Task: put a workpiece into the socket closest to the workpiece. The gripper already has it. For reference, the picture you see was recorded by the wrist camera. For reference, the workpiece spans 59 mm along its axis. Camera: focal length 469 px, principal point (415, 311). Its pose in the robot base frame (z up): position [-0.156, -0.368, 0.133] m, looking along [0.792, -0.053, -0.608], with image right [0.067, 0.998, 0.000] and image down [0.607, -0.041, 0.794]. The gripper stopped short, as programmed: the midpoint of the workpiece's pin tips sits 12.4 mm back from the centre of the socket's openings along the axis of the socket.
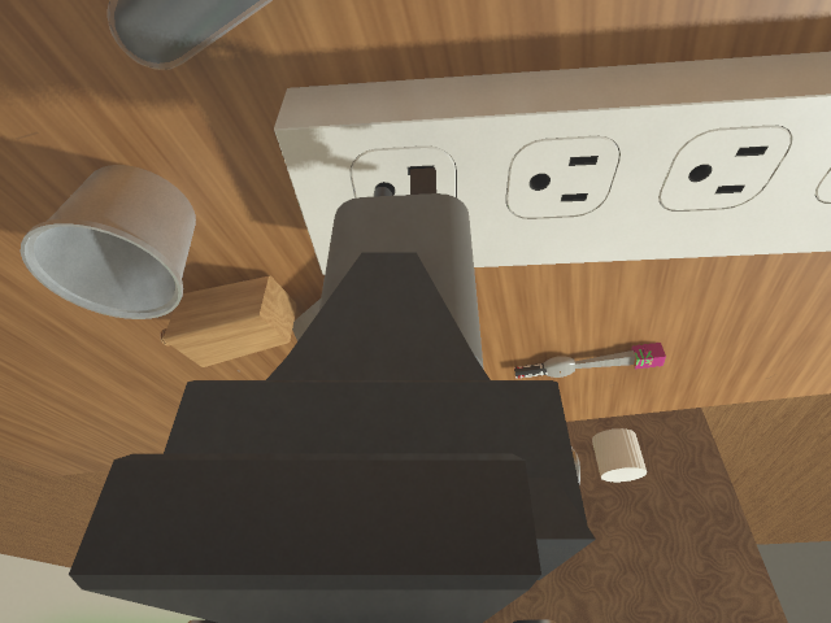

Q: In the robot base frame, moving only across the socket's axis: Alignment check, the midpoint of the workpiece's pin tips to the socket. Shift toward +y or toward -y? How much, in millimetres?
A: 1.0 mm -y
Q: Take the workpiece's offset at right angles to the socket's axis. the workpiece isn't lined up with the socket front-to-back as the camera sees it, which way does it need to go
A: back, away from the camera
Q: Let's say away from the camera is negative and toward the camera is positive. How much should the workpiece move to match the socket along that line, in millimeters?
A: -9.0 mm
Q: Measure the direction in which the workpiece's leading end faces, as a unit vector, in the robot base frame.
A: [0.00, 0.01, -1.00]
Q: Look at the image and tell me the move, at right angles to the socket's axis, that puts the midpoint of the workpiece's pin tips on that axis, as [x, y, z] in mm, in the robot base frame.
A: [9.0, -1.0, 0.0]
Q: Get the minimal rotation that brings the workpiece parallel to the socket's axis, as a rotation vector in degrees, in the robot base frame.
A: [0, 0, 0]
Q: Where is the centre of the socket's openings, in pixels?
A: (404, 189)
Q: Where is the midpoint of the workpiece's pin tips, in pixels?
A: (405, 191)
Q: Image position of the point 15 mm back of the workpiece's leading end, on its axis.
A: (403, 231)
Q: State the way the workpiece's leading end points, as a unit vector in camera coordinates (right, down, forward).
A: [0.01, -0.79, 0.61]
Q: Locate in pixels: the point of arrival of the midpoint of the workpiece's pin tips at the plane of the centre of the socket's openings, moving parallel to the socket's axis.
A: (405, 163)
